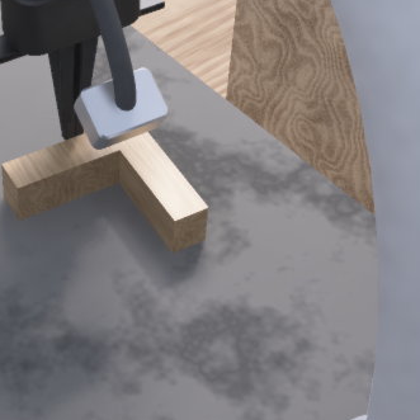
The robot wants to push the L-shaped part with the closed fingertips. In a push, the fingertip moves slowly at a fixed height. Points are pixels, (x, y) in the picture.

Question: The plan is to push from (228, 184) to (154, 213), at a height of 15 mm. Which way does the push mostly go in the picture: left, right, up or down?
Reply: left

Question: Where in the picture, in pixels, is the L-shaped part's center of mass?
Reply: (112, 178)

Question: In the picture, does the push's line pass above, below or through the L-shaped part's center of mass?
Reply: Below it

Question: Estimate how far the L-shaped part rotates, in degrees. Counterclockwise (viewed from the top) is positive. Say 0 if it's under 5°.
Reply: -23
